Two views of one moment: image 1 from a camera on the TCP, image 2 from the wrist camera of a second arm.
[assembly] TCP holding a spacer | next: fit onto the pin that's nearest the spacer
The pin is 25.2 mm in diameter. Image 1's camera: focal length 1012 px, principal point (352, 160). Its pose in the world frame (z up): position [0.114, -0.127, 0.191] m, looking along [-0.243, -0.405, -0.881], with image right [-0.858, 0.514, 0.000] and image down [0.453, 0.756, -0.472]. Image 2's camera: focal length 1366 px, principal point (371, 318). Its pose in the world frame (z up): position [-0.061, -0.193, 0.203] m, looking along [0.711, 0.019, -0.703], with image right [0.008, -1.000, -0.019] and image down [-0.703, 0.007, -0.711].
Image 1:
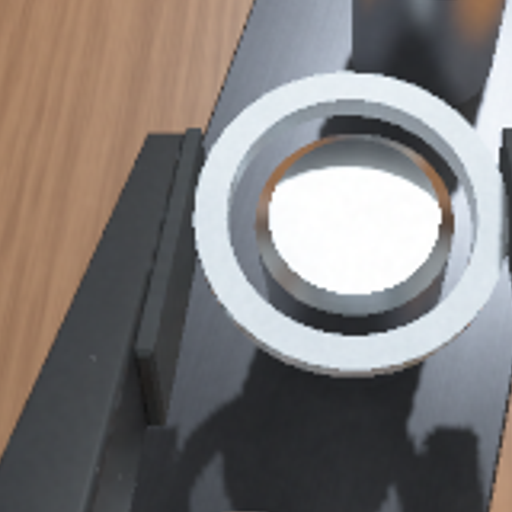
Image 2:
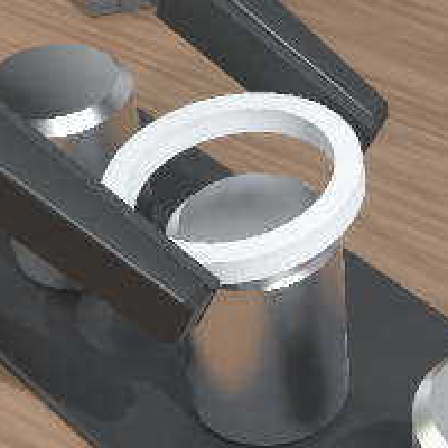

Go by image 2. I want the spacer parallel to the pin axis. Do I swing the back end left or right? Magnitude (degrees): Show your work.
Bottom at (236, 196)
10 mm back along its center line: (222, 140)
If it were straight, that would be at (229, 139)
The difference has a component of 7.3 px left
At about 7.37 px/mm, that's 7.3 / 7.37 = 1.0 mm
Its back end leans asin(1.0 / 10) = 6° that way, so its bottom points right
So: Right, 6°
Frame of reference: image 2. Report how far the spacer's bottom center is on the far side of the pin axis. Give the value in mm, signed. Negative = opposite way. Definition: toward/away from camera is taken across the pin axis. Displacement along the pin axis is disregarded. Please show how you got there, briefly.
Image 2: bottom at (236, 196), pin at (252, 220)
Image 1: bottom at (350, 224), pin at (354, 213)
Let g be the gap along the axis, d the offset away from image 2's camera, and s the offset to the right in image 2
s ≈ -1.9 mm
In image 2 it looks 3.6 mm out along the axis: 0.76 g + 0.65 d = 3.6
In image 1 it looks -1.3 mm out along the axis: 0.43 g - 0.58 d + 0.7 s = -1.3
Solving: g = 2.9 mm, d = 2.1 mm
So: 2.1
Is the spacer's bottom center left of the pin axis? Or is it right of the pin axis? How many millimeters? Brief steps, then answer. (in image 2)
Bottom at (236, 196), pin at (252, 220)
Gap along the axis ≈ 2.9 mm
Pushed straight on, it lands at (238, 211)
Its miss has a component of 13.3 px left
Scale that way ≈ 7.05 px/mm
Offset = 13.3 / 7.05 = 1.9 mm
So: Left, 1.9 mm
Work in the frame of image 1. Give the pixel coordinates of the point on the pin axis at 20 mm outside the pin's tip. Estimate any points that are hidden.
(355, 134)
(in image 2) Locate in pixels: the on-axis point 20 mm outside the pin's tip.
(240, 104)
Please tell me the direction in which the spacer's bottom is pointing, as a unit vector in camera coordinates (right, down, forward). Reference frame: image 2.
[0.12, 0.70, 0.70]
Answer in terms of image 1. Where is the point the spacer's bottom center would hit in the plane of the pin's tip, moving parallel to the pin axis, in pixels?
(350, 234)
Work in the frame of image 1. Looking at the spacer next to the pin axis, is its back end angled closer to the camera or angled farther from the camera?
Closer
